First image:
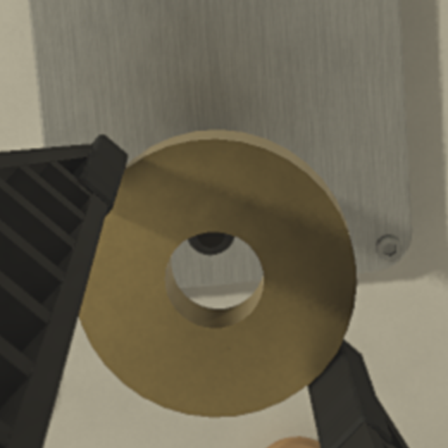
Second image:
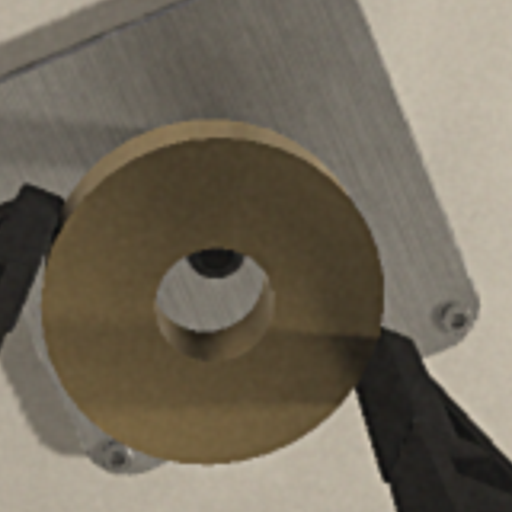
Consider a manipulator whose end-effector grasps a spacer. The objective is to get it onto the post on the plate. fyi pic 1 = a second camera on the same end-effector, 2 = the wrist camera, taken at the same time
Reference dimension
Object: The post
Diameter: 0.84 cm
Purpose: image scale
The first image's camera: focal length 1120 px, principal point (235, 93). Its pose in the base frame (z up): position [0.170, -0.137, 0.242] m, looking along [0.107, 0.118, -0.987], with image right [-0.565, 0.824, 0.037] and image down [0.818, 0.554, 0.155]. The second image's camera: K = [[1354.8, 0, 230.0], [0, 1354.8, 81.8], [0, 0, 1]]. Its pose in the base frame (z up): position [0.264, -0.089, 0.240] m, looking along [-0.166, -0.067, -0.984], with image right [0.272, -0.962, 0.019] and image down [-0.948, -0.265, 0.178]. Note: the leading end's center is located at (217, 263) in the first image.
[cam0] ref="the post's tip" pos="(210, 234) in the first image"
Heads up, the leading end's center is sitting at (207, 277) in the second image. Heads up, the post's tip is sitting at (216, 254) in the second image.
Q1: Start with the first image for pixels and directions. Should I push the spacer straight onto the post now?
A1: Not yet. Tilt the spacer's tail end 4 deg right and 3 deg away from the camera, pivoting on its leading end. Then slide it straight on.
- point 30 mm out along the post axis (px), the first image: (214, 295)
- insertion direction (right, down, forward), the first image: [-0.04, -0.15, 0.99]
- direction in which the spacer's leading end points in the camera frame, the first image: [0.04, -0.11, 0.99]
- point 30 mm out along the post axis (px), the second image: (218, 333)
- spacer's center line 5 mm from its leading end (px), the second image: (211, 291)
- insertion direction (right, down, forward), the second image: [-0.02, -0.18, 0.98]
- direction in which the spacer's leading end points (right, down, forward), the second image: [-0.11, -0.20, 0.97]
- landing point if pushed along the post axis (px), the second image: (207, 249)
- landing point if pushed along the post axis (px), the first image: (216, 240)
